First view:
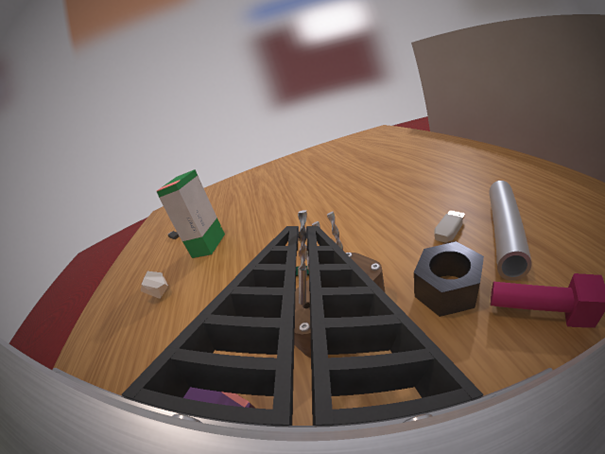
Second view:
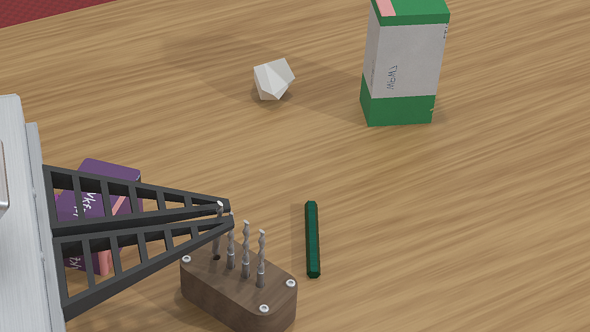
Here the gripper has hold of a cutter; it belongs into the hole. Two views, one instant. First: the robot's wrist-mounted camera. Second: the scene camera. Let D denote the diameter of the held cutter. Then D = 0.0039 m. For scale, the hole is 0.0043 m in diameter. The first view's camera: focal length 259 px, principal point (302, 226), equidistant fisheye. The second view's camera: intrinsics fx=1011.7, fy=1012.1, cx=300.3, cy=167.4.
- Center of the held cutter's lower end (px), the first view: (302, 302)
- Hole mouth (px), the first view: (306, 305)
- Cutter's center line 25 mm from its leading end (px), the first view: (302, 265)
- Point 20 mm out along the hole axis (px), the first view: (295, 277)
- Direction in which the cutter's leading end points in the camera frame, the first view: [0.00, 0.87, 0.48]
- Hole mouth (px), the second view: (216, 256)
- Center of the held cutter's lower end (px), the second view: (215, 251)
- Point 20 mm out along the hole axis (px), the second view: (215, 230)
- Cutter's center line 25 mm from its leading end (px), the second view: (217, 230)
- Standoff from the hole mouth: 2 mm
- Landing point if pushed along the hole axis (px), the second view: (215, 254)
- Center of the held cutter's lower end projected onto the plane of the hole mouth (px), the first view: (303, 305)

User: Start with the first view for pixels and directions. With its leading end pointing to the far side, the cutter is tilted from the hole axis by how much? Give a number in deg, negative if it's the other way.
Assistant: +5

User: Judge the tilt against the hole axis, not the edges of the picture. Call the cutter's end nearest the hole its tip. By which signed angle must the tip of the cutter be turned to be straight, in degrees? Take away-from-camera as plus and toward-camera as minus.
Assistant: -5°

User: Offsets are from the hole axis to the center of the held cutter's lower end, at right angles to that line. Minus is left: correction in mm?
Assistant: 2 mm

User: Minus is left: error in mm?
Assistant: -2 mm

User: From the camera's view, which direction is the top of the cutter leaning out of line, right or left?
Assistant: Right

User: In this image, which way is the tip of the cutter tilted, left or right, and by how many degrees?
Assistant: Left, 16 degrees
